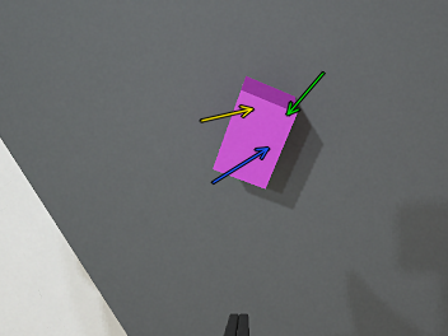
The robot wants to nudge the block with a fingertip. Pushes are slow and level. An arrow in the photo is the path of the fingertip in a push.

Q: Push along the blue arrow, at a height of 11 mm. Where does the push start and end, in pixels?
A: From (213, 182) to (267, 148)

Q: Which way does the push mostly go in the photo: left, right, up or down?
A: right

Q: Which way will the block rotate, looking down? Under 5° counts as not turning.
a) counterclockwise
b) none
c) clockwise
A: a
